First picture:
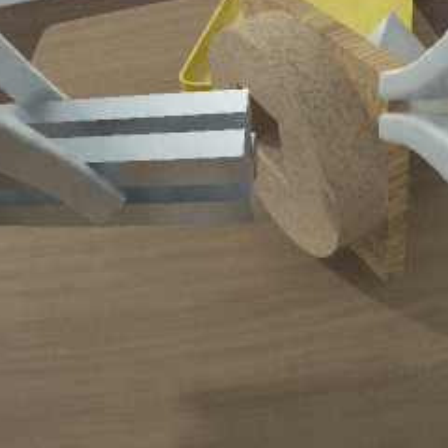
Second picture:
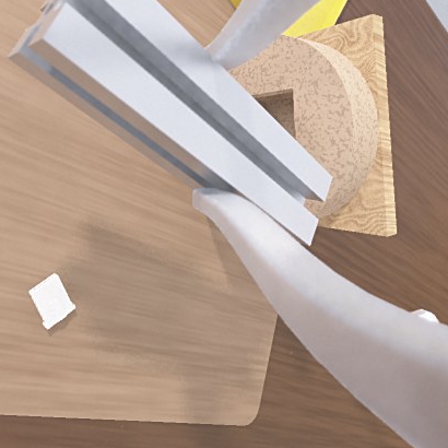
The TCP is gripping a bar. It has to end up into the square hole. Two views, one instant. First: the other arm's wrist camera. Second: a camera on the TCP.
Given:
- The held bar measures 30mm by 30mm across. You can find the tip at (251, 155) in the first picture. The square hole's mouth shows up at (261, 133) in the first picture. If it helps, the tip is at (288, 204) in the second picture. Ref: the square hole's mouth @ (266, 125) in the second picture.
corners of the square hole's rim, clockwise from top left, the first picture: (237, 85), (275, 122), (285, 182), (248, 142)
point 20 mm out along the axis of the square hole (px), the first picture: (216, 154)
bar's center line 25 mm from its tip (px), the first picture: (174, 159)
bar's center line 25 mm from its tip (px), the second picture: (256, 177)
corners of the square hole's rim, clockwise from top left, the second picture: (242, 99), (290, 91), (293, 154), (245, 154)
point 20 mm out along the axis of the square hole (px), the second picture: (239, 124)
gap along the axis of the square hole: 20.0 mm
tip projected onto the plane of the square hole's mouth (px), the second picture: (316, 200)
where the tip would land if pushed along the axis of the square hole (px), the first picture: (304, 129)
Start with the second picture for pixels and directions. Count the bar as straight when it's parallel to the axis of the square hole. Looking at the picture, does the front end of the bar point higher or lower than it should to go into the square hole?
lower
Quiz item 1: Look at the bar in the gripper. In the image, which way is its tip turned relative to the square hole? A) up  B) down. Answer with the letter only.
B
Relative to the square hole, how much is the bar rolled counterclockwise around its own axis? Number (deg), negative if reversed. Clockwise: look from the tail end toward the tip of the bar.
-4
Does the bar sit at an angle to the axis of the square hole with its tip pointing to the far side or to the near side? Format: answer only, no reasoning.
far side
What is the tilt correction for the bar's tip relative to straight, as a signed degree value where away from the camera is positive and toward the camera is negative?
-5°
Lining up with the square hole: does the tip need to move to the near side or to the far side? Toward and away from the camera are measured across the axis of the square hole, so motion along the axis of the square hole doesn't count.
far side
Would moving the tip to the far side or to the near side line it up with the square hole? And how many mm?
23.3 mm to the far side
